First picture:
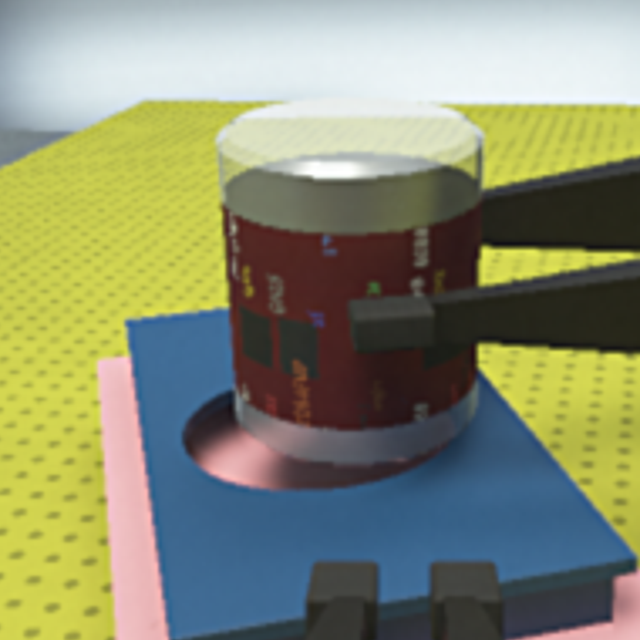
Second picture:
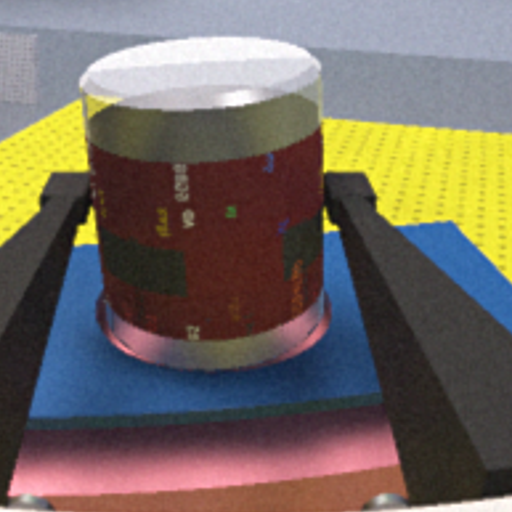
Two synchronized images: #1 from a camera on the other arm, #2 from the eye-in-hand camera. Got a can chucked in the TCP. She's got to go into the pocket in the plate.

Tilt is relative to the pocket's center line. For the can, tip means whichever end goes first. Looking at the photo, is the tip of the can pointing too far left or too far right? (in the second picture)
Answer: It's pointing too far right.
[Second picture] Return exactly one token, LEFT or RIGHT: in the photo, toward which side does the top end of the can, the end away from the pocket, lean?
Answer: LEFT
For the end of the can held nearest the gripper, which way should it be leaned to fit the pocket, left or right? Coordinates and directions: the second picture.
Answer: right
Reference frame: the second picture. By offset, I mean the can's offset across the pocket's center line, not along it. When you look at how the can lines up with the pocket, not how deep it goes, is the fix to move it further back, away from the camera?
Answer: Yes
